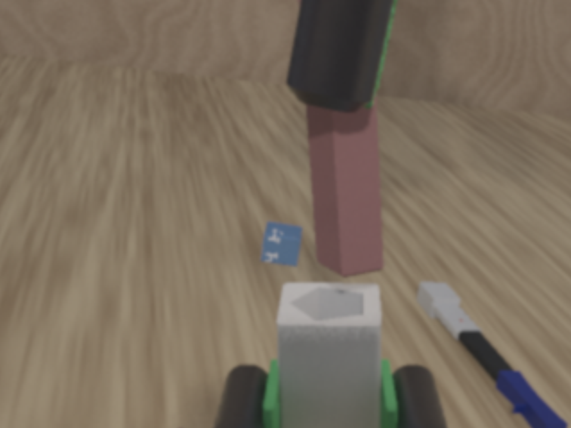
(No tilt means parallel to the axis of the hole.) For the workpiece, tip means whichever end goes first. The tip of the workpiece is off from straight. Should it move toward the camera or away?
toward
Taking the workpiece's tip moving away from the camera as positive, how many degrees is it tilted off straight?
3°
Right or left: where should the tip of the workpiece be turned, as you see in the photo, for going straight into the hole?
left
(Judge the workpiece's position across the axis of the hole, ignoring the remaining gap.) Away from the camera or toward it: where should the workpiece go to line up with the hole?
Away from it
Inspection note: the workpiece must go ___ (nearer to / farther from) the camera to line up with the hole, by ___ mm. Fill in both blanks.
Farther from, 3 mm
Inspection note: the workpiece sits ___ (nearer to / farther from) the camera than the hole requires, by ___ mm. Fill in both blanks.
Nearer to, 3 mm
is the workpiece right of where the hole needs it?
yes
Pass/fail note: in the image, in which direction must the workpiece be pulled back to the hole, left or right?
Left
